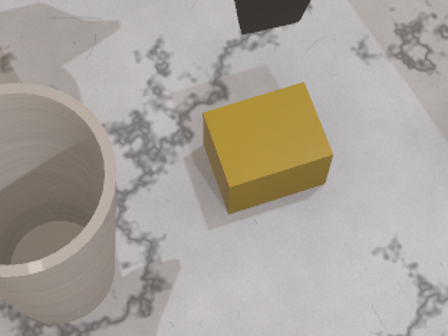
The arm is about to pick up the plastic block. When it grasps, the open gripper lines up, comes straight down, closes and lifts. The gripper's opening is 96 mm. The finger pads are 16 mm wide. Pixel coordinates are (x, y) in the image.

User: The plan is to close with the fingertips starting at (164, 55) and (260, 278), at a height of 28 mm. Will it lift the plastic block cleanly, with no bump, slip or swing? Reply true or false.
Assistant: true
